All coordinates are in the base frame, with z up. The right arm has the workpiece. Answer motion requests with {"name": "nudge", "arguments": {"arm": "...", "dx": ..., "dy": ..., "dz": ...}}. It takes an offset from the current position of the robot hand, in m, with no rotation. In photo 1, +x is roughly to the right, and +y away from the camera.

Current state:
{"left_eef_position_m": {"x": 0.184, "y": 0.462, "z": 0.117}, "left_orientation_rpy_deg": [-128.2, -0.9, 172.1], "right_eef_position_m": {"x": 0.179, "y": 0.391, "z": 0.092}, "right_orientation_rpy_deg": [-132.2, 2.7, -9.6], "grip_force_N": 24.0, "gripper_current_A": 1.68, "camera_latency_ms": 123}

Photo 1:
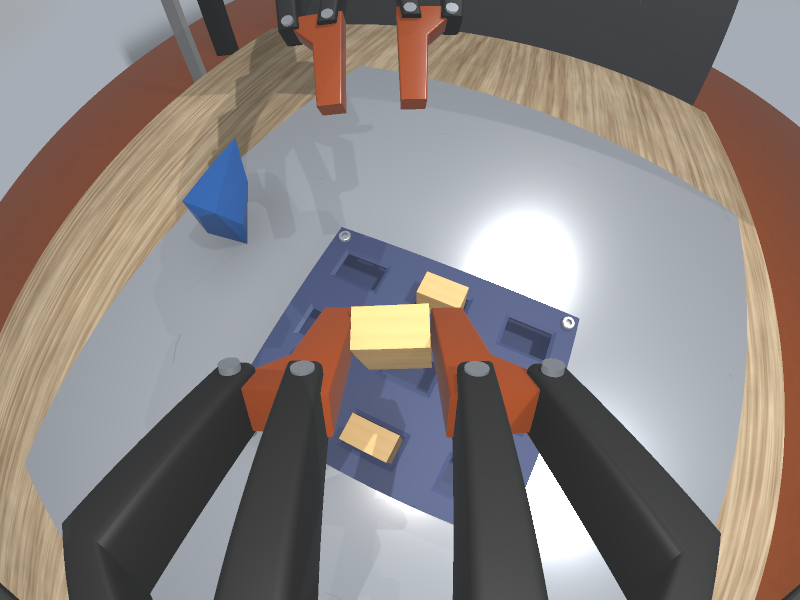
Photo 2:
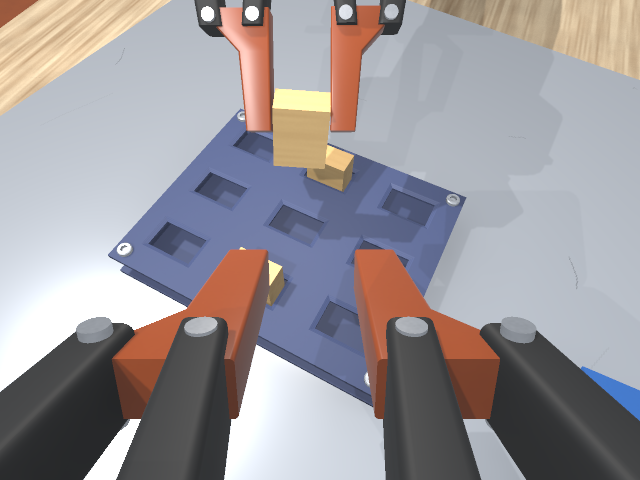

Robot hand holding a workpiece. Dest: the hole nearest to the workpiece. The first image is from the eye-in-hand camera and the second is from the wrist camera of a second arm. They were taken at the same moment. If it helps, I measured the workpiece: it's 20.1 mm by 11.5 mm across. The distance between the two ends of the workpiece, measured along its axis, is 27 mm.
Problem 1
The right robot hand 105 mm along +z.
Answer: {"name": "nudge", "arguments": {"arm": "right", "dx": 0.000, "dy": 0.000, "dz": 0.105}}
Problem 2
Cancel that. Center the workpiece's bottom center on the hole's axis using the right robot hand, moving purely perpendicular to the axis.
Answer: {"name": "nudge", "arguments": {"arm": "right", "dx": 0.003, "dy": 0.005, "dz": 0.000}}
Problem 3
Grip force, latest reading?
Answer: 24.0 N
